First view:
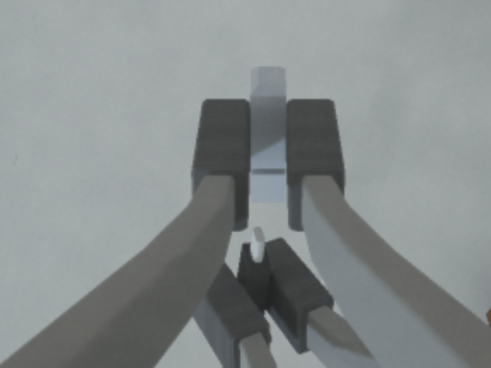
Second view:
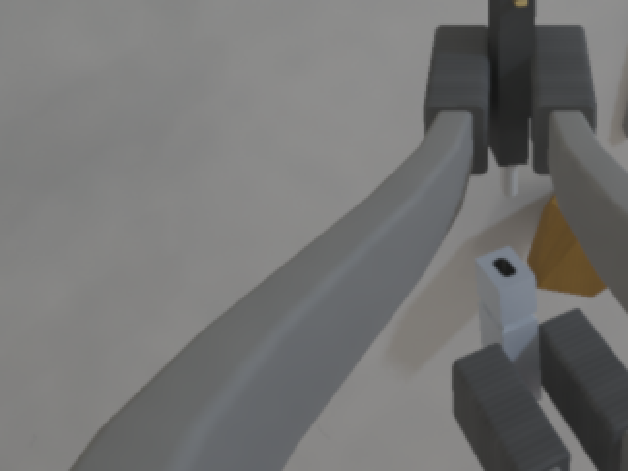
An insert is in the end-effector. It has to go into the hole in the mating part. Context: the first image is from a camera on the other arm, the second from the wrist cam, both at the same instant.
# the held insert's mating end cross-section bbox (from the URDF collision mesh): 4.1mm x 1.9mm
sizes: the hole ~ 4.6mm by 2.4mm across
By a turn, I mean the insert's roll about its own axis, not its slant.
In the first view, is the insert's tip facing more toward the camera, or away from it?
toward

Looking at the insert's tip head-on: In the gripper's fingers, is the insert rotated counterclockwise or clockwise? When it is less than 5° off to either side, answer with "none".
clockwise

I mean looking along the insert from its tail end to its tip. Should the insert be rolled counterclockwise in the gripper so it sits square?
no
